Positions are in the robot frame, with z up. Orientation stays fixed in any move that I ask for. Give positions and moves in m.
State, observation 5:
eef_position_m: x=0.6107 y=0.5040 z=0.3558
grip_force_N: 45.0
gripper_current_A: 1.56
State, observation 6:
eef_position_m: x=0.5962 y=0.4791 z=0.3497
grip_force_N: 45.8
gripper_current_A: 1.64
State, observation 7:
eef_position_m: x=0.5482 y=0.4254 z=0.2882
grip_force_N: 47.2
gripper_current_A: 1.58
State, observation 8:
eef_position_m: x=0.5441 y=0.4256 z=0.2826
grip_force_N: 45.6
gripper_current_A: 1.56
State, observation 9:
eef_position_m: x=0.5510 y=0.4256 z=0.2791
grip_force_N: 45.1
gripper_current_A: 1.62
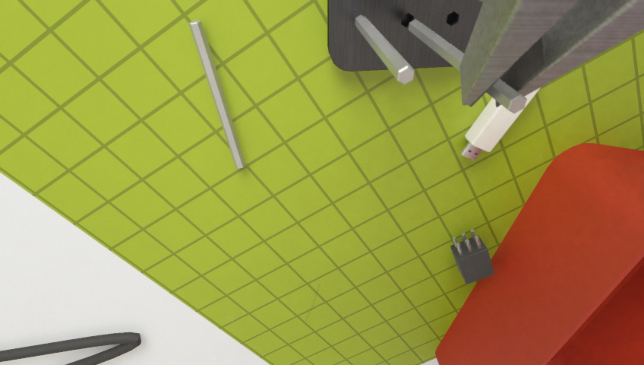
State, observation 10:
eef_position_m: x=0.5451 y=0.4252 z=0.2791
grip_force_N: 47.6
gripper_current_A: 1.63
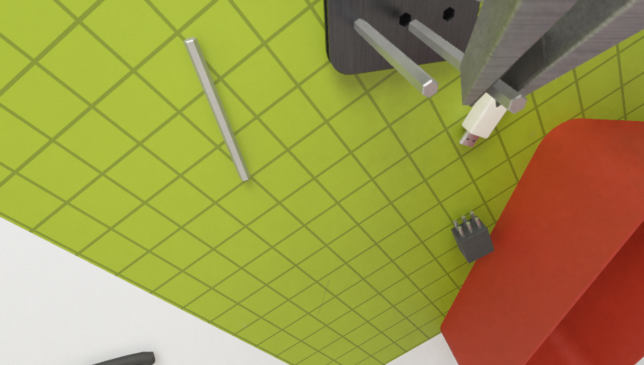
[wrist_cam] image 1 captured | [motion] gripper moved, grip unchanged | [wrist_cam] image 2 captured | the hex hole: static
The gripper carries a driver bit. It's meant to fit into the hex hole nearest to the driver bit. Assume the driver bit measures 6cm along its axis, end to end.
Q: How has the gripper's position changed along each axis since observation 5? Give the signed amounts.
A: x=-0.0656 y=-0.0788 z=-0.0767
